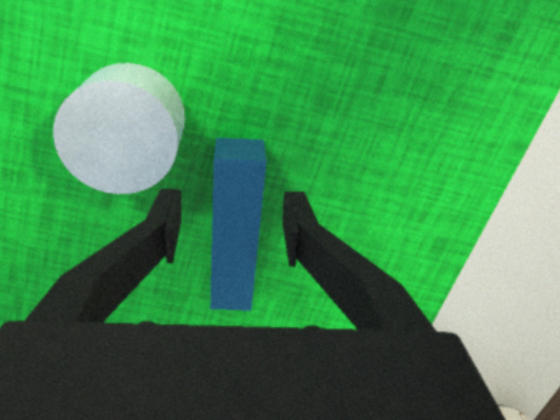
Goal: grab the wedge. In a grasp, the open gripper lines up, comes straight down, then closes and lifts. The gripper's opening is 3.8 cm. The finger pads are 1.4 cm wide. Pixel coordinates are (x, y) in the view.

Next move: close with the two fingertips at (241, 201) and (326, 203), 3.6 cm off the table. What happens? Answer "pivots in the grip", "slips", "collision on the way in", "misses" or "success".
misses
